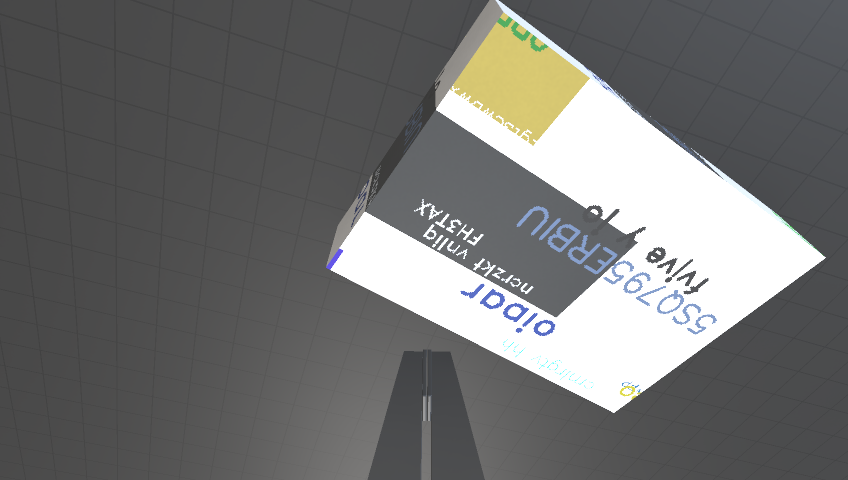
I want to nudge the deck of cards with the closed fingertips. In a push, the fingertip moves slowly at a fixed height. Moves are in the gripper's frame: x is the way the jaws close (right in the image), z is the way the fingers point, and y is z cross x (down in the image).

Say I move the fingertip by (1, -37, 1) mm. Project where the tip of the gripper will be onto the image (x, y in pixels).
(429, 258)

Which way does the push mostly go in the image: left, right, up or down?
up

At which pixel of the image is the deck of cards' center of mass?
(563, 240)

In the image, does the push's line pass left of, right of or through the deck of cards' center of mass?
Left of it

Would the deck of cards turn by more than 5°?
Yes.
